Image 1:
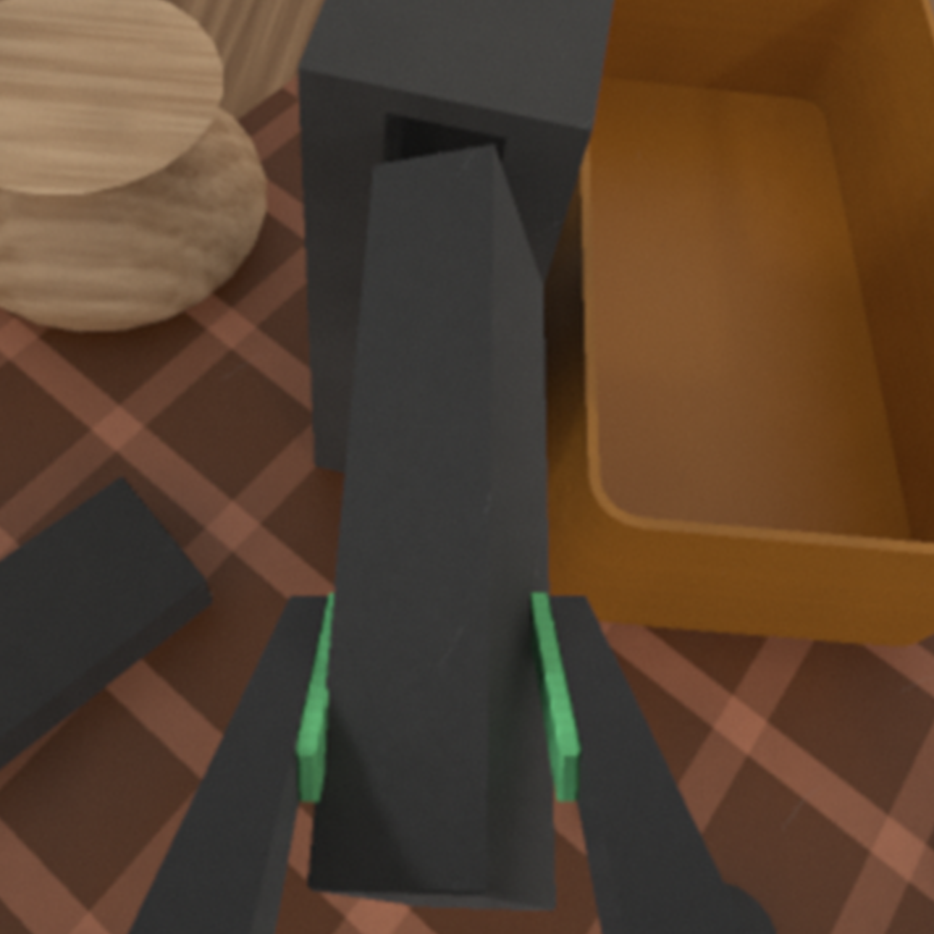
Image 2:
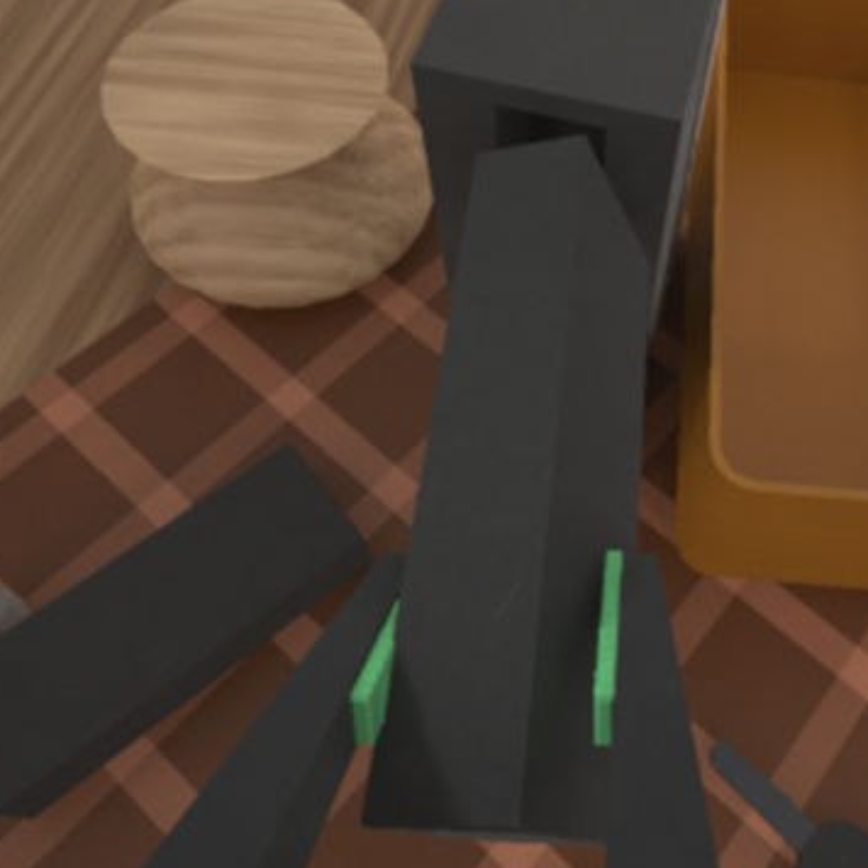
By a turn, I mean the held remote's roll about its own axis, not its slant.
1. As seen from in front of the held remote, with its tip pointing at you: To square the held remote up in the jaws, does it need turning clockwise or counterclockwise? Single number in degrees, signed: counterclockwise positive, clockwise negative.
+16
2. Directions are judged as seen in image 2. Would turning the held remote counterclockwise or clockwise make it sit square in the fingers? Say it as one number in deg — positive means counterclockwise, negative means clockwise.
-16
